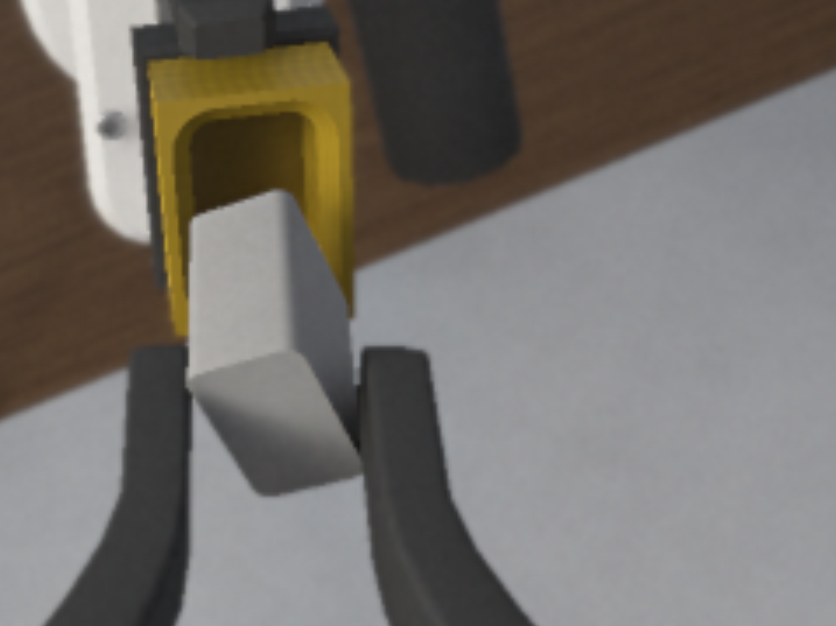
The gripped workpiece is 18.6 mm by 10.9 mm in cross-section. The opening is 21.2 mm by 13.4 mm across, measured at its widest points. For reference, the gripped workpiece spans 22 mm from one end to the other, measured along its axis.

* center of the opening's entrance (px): (259, 215)
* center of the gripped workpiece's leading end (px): (270, 267)
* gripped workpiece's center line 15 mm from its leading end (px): (275, 374)
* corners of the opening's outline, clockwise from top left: (188, 129), (319, 115), (325, 296), (202, 308)
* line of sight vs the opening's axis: 25 degrees
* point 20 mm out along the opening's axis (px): (285, 302)
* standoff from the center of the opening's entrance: 8 mm
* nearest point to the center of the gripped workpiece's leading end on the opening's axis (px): (268, 246)
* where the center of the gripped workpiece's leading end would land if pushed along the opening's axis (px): (260, 234)

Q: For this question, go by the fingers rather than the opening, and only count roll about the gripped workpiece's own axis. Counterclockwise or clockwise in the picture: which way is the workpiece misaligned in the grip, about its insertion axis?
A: counterclockwise

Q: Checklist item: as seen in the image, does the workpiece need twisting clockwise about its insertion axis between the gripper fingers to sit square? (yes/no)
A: Yes

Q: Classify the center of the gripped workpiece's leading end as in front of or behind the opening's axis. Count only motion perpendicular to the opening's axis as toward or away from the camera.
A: behind

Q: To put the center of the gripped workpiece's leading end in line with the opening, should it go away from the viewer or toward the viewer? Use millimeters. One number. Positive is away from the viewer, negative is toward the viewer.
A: -2

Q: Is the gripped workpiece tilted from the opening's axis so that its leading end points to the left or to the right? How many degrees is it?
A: 9 degrees right

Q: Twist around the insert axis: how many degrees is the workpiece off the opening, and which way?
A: 20°, counterclockwise

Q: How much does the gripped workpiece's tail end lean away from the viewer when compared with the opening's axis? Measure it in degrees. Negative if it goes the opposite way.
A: 14

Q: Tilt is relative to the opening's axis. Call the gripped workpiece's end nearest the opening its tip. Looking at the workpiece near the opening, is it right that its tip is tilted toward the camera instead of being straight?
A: Yes
